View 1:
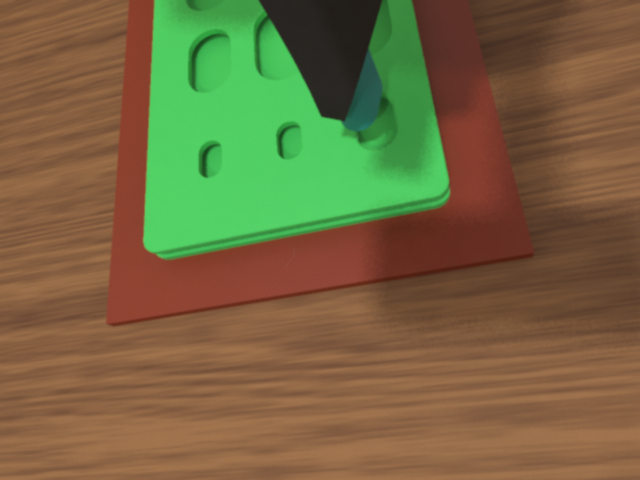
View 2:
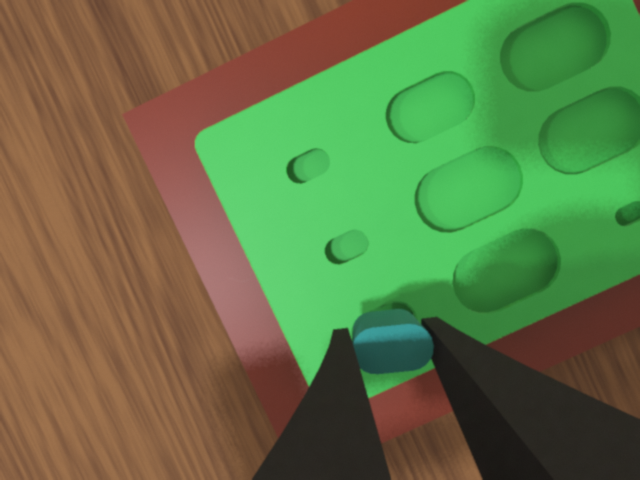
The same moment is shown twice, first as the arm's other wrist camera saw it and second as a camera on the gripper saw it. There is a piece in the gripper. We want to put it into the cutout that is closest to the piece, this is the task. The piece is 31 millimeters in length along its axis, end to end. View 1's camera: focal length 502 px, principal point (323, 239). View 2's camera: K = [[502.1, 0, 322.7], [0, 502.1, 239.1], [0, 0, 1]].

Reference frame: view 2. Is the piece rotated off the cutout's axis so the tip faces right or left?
Right
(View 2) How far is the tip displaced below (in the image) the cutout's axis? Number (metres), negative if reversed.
-0.0019
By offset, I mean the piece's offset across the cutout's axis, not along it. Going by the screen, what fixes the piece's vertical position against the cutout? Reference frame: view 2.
Bring it lower
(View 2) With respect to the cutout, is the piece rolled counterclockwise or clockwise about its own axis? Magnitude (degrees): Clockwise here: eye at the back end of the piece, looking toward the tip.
Clockwise, 19 deg
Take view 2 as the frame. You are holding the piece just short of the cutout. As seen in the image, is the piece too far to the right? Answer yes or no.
No
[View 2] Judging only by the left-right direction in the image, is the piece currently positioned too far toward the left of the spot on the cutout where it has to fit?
Yes
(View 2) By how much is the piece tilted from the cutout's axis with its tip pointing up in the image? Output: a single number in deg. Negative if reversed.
-3
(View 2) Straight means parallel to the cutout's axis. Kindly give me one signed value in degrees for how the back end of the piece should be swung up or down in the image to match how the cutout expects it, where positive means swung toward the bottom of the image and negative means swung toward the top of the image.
+3°
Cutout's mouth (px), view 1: (374, 119)
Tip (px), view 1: (361, 102)
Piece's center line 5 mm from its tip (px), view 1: (357, 93)
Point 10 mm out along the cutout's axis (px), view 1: (368, 102)
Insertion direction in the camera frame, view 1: [0.27, 0.34, 0.90]
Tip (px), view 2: (385, 329)
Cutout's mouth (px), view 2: (384, 327)
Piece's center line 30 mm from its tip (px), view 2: (392, 348)
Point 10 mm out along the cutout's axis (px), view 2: (387, 334)
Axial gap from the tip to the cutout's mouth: 0.0107 m
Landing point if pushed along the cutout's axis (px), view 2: (381, 322)
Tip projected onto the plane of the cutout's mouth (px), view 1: (368, 121)
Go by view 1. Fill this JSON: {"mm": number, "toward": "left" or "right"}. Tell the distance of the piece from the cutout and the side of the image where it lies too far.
{"mm": 2.0, "toward": "left"}
